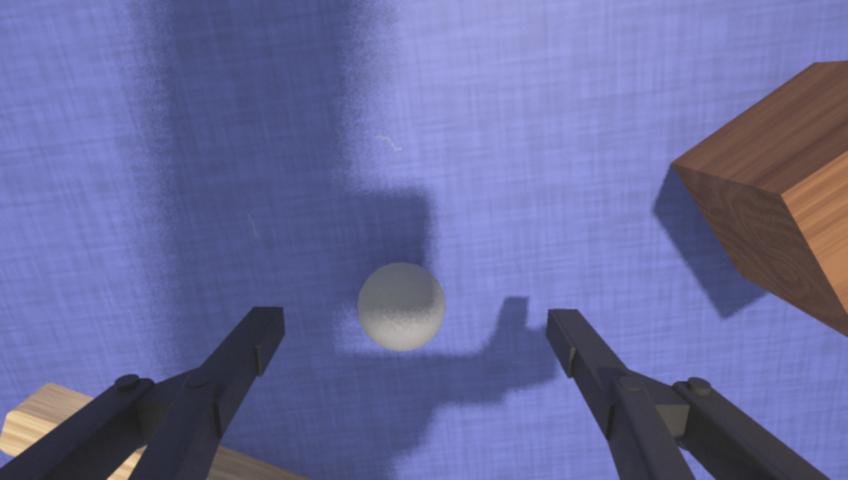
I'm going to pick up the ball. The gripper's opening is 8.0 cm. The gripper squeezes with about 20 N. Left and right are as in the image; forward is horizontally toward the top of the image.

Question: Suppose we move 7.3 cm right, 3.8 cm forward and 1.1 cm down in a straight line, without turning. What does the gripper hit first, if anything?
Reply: The cube
